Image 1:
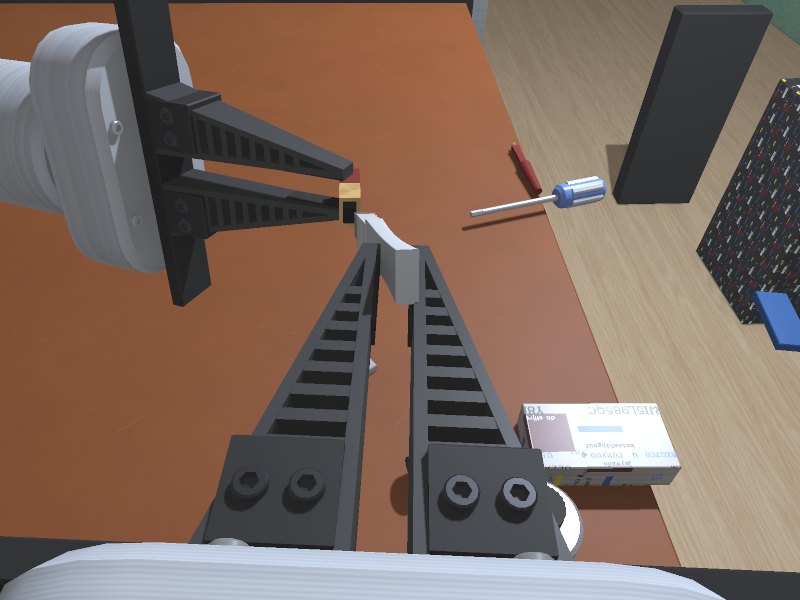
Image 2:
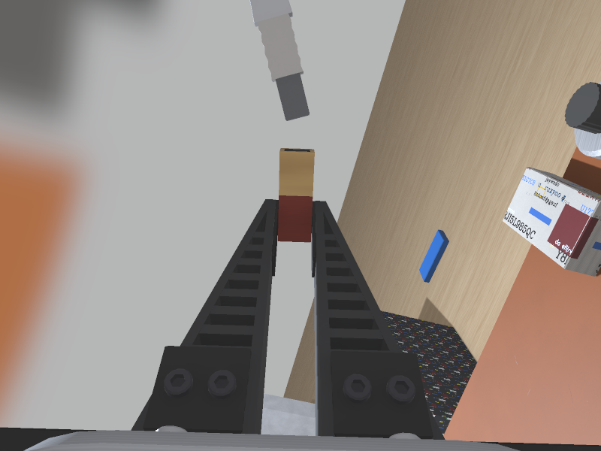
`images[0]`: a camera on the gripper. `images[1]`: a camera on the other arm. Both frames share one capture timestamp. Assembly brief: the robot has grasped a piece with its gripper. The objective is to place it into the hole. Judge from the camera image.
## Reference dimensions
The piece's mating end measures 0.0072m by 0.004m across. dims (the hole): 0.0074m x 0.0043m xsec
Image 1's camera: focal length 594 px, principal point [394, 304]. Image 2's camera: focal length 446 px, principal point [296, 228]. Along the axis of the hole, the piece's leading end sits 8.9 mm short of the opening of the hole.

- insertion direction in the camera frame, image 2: [-0.03, 0.95, 0.31]
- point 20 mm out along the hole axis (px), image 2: [299, 77]
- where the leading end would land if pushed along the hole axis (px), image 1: [360, 212]
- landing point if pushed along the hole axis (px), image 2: [296, 148]
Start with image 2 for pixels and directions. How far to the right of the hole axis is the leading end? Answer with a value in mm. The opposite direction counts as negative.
-0.1
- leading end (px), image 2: [297, 117]
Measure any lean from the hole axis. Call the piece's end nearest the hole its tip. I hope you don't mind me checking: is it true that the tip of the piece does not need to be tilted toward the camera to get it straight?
Yes
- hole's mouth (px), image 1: [349, 212]
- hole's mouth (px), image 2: [297, 150]
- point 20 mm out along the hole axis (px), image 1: [349, 240]
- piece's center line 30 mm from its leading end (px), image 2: [271, 10]
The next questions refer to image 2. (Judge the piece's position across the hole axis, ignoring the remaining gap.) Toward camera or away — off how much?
3.4 mm away from the camera.
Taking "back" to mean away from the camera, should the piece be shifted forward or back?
forward
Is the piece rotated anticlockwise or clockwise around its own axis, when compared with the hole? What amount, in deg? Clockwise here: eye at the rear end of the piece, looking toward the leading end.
0°
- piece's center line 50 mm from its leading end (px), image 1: [389, 256]
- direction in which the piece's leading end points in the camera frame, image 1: [-0.18, -0.27, 0.94]
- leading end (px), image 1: [360, 224]
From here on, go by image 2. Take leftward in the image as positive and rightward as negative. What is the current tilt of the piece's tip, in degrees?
-16°
